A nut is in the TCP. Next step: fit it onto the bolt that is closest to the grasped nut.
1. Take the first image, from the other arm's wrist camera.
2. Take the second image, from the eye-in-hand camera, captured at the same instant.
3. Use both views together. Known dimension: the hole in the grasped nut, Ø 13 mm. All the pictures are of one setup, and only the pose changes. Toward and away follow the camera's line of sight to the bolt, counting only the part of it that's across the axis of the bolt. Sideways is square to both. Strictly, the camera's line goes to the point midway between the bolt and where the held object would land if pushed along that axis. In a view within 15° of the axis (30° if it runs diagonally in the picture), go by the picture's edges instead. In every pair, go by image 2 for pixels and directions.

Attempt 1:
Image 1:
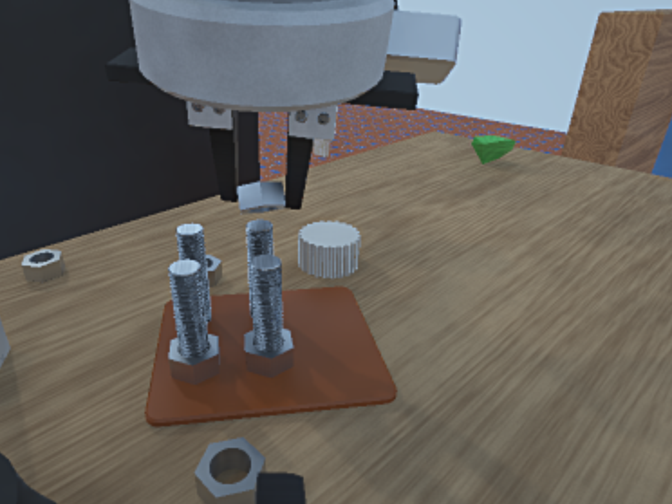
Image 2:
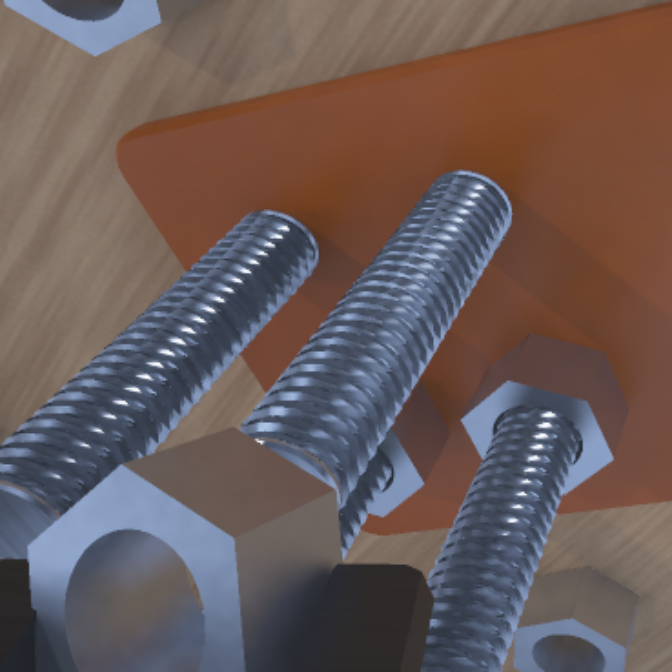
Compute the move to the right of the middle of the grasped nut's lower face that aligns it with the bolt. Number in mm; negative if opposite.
-1
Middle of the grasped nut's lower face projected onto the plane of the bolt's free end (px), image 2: (294, 491)

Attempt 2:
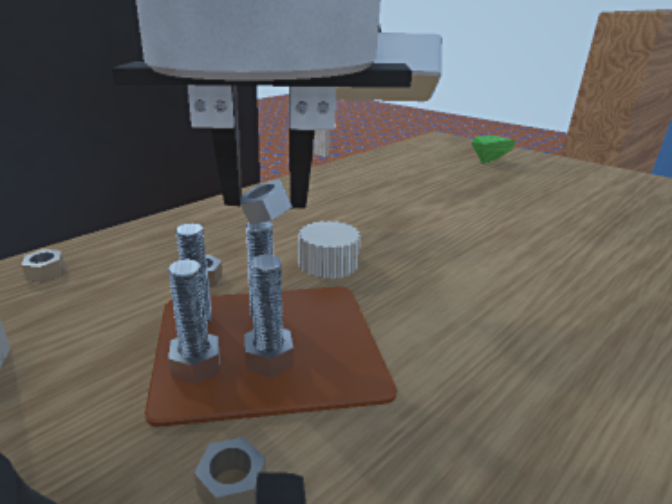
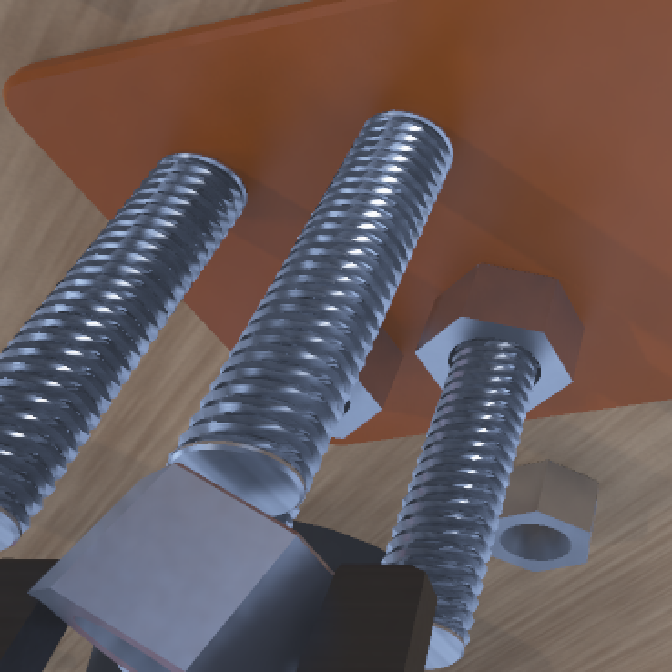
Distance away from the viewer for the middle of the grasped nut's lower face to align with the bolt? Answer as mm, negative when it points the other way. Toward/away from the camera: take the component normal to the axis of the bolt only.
3
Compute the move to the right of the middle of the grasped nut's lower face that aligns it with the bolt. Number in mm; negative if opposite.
-3
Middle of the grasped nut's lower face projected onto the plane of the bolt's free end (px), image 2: (284, 478)

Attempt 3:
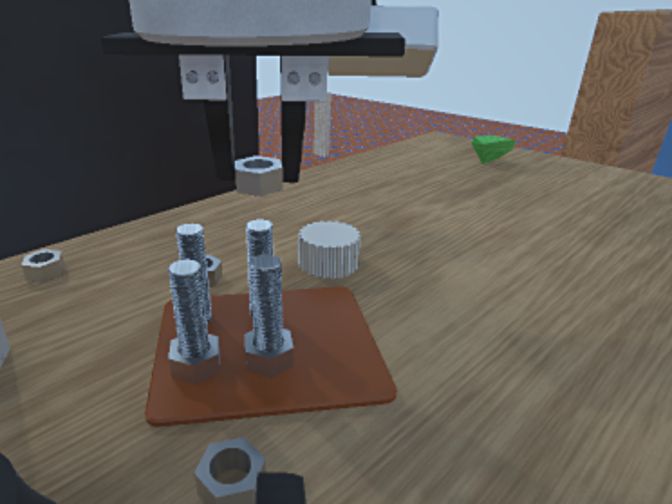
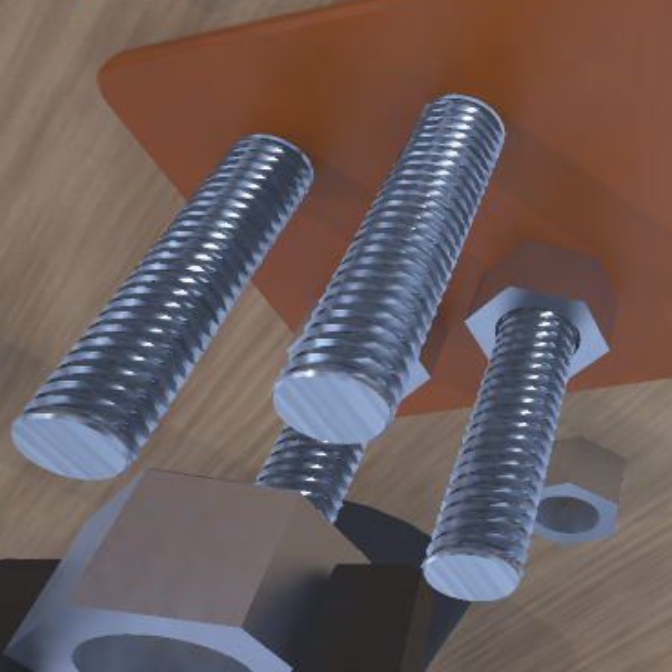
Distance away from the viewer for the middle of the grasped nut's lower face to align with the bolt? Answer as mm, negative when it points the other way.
4
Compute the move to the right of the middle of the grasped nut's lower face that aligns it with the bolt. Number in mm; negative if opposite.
3
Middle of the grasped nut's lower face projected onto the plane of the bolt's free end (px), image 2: (313, 382)

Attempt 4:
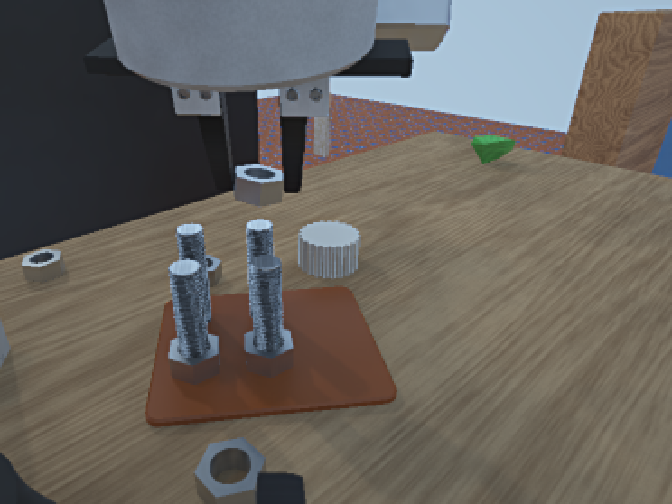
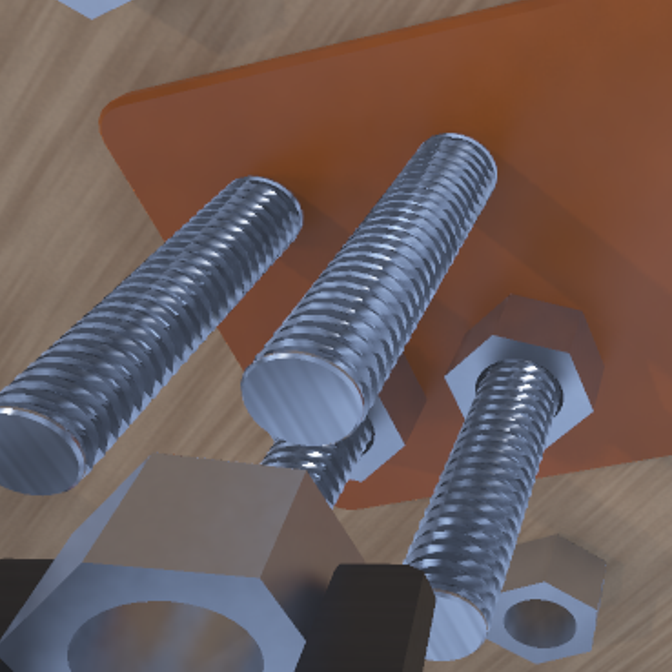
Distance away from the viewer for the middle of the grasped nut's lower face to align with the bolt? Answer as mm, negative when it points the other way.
-2
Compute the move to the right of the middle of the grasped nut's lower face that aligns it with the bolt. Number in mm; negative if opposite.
-1
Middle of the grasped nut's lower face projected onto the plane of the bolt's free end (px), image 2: (304, 421)

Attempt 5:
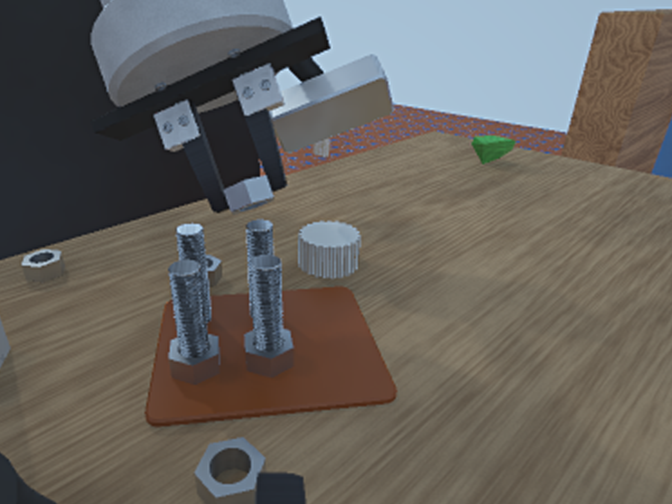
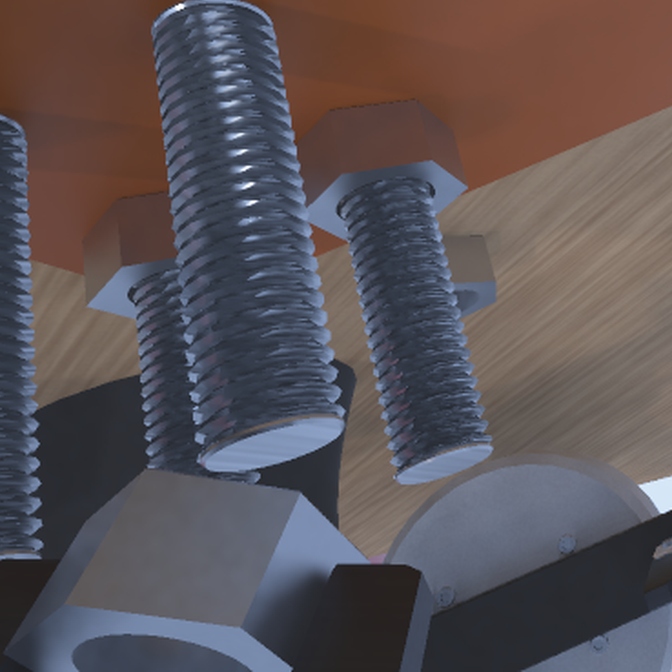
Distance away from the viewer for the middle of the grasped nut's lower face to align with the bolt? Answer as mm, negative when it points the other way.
2
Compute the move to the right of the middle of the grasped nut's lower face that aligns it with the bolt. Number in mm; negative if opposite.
4
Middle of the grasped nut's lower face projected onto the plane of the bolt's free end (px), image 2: (223, 454)
